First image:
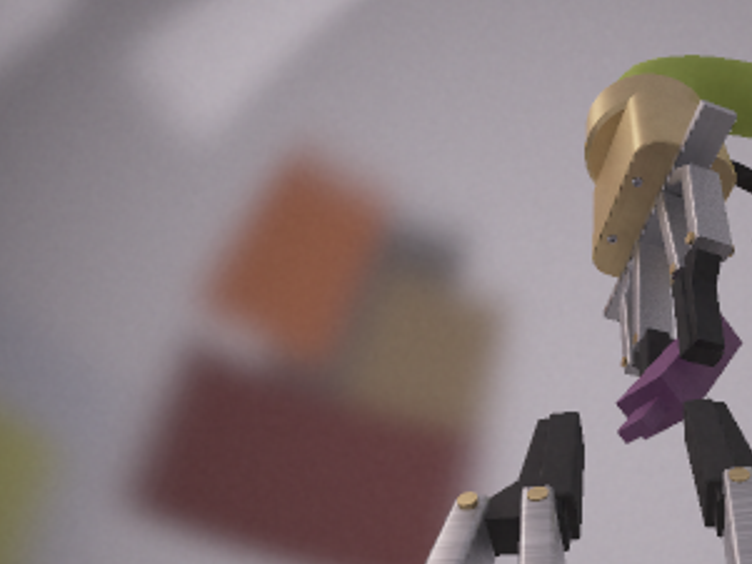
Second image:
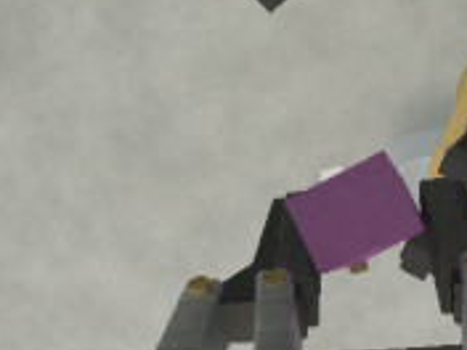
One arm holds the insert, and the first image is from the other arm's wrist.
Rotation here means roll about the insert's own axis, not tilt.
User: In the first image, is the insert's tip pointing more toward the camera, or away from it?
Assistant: Toward
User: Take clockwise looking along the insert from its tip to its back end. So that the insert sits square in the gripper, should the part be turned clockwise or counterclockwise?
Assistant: Counterclockwise
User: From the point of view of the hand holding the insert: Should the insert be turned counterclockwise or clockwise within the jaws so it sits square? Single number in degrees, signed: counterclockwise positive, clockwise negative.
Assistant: -21
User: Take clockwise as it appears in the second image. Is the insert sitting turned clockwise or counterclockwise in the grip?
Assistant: Counterclockwise
